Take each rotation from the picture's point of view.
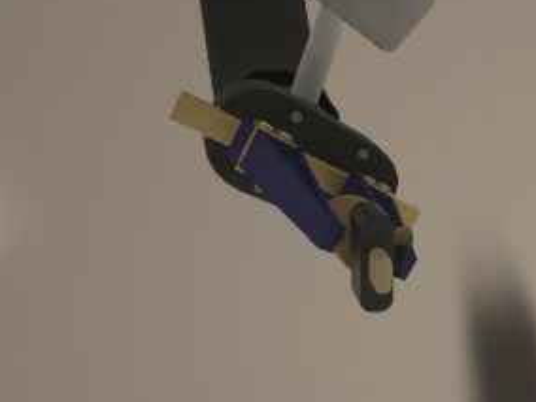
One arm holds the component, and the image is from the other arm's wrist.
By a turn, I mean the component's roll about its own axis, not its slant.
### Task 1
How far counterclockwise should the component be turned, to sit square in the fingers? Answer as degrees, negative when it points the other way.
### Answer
-27.6

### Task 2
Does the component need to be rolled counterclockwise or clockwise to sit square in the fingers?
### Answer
Clockwise
